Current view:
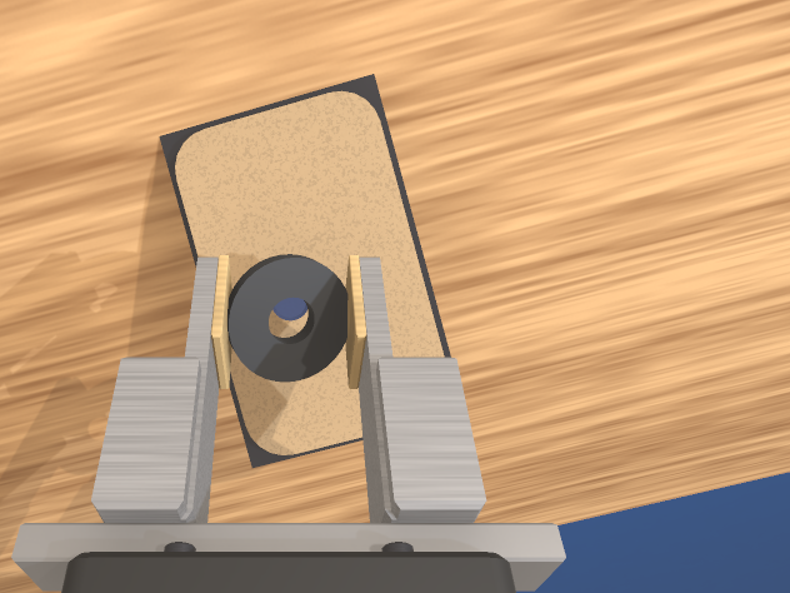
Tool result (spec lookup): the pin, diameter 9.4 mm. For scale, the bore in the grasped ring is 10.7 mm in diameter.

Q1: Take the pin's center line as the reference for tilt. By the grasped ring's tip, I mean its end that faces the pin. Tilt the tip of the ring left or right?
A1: Right

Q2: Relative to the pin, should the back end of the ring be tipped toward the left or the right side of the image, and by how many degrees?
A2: Toward the left side, 19 degrees

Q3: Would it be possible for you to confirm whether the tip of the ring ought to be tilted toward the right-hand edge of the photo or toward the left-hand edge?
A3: It ought to be tilted toward the right-hand edge.

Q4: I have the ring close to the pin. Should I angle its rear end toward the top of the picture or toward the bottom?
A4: Top

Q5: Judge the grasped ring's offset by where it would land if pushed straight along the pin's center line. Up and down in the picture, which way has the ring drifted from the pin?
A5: Down

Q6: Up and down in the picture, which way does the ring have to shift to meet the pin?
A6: Up

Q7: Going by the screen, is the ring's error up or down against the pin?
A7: The error is down on the screen.
